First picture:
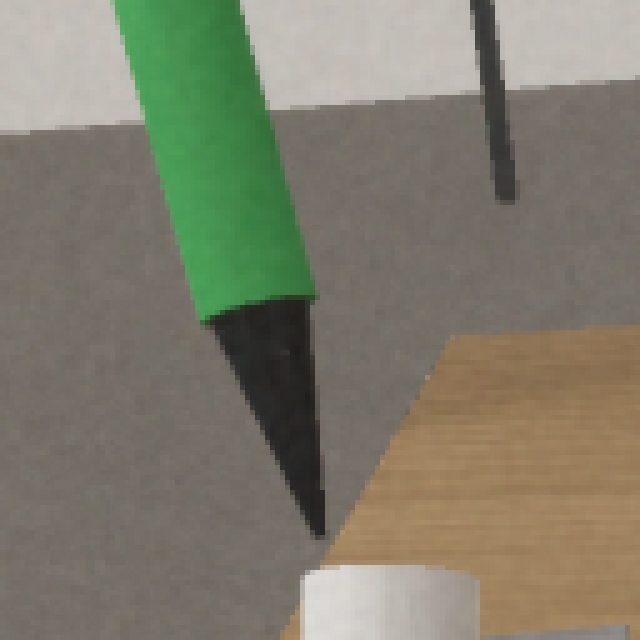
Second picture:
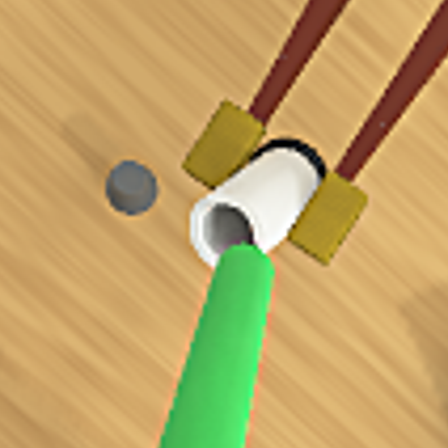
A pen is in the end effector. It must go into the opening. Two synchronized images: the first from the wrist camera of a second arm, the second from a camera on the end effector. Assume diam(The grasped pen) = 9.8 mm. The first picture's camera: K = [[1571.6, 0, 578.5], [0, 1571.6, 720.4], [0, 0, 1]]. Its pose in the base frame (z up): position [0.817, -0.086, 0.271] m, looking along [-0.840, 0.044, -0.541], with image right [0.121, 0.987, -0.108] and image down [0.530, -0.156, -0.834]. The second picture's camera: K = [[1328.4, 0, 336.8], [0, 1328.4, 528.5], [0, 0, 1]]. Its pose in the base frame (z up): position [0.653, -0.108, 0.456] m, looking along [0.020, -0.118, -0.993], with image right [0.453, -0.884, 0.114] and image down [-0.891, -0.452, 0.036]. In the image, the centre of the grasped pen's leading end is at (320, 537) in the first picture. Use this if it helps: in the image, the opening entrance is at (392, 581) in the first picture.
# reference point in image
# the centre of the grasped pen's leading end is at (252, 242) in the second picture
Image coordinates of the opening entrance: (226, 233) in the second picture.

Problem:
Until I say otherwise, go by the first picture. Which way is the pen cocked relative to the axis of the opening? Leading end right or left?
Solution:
Right
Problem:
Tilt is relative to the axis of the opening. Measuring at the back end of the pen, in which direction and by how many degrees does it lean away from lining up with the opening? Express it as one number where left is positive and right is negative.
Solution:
+16°
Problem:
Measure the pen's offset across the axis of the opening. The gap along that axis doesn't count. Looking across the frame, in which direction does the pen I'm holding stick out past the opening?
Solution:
To the left.
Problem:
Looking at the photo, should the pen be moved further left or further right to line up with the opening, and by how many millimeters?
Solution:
Further right, 6.0 mm
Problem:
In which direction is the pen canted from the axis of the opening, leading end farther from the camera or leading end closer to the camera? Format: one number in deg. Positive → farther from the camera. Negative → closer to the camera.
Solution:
11
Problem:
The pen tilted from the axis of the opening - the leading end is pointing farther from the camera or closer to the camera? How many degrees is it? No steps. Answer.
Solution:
Farther, 11°
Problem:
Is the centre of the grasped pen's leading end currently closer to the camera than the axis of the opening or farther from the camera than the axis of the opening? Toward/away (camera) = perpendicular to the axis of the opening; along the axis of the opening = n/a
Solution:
Closer
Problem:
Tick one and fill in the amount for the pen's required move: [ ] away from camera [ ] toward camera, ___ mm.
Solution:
Away from camera, 2.2 mm
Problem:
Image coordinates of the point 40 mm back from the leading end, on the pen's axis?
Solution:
(189, 49)
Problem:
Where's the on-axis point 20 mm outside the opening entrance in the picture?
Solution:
(394, 352)
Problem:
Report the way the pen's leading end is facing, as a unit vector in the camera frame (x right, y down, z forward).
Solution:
[0.24, 0.96, 0.13]
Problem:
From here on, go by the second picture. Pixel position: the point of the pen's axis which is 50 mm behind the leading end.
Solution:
(229, 333)
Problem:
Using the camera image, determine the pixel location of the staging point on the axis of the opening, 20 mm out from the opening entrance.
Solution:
(180, 270)
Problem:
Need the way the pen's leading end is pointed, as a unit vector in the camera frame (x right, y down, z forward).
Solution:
[0.01, -0.46, 0.89]
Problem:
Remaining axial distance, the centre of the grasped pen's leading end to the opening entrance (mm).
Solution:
3.1 mm
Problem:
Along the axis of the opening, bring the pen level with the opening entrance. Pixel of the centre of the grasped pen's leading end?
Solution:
(258, 237)
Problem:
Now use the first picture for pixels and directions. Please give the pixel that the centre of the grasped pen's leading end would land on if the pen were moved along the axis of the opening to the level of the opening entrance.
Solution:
(320, 574)
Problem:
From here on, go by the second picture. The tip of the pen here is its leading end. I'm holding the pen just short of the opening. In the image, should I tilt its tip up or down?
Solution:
Up
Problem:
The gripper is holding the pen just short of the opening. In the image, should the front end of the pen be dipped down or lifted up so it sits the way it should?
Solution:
up
